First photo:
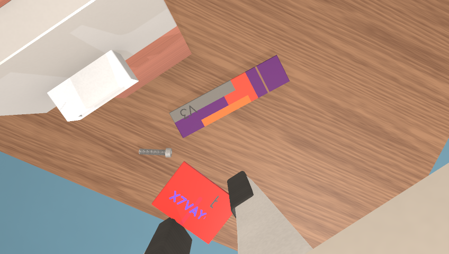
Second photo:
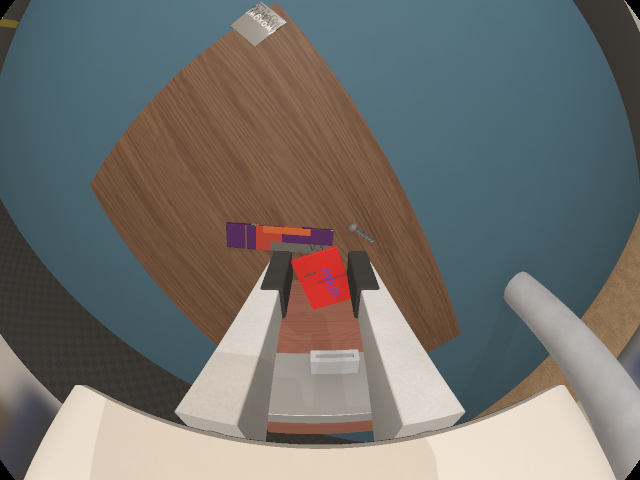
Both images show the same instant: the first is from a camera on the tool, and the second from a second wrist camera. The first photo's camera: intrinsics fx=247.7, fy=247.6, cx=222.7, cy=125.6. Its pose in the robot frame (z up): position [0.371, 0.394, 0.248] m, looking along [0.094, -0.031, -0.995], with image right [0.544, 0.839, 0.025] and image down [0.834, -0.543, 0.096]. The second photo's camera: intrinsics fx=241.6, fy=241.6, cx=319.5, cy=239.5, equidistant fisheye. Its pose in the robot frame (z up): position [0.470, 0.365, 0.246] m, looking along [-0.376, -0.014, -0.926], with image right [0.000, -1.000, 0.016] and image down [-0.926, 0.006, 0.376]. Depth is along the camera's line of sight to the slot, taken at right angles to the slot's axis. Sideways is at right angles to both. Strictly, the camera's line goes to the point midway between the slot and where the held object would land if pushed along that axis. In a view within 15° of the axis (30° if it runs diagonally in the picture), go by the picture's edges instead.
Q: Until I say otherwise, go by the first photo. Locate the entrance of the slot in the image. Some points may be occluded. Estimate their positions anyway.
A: (104, 100)

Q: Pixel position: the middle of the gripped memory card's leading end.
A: (167, 182)

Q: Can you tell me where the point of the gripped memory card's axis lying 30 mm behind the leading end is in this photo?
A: (221, 220)

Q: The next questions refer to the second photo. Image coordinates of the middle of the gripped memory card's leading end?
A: (333, 302)

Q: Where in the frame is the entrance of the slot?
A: (334, 355)

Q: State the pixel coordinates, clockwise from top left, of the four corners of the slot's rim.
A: (315, 354), (353, 353), (354, 356), (315, 358)

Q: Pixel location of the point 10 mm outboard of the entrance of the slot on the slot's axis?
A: (335, 345)

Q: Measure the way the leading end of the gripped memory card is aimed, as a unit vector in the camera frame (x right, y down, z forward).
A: [0.34, 0.87, 0.35]

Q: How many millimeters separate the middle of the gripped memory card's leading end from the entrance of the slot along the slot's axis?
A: 44.9 mm

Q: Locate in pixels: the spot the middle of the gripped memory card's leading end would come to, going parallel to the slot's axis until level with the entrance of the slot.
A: (331, 355)

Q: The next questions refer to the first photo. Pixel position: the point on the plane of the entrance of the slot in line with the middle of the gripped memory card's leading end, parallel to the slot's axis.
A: (108, 97)

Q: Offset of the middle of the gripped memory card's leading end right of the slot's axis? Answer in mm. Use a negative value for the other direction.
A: 2.1

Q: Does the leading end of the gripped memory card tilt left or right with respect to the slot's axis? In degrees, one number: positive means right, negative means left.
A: -19

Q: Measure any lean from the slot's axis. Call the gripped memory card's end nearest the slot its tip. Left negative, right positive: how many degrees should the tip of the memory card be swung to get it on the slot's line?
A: 19°
